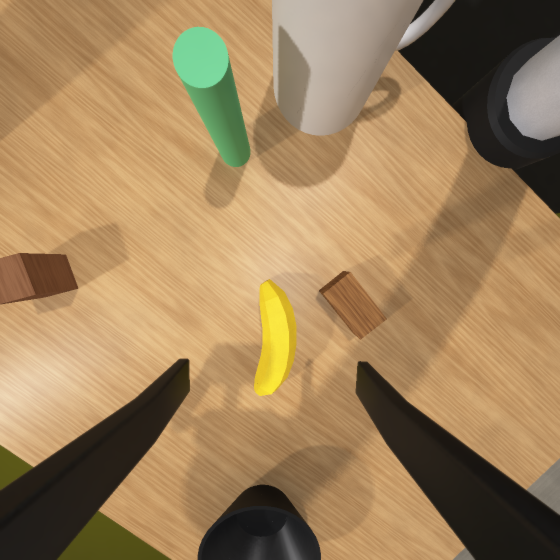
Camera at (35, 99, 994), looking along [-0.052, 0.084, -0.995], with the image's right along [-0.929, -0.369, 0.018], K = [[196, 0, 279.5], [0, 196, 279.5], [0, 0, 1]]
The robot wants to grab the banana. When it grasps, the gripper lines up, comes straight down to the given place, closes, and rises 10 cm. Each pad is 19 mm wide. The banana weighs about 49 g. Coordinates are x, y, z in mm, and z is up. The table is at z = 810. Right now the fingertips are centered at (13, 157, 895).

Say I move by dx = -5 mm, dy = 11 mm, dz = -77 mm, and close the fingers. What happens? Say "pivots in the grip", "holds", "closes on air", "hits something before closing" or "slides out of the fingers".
holds

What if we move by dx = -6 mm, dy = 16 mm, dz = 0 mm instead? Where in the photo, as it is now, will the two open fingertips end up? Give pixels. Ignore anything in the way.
(190, 405) and (354, 406)

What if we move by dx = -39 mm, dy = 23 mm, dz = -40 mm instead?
(252, 389) and (369, 390)
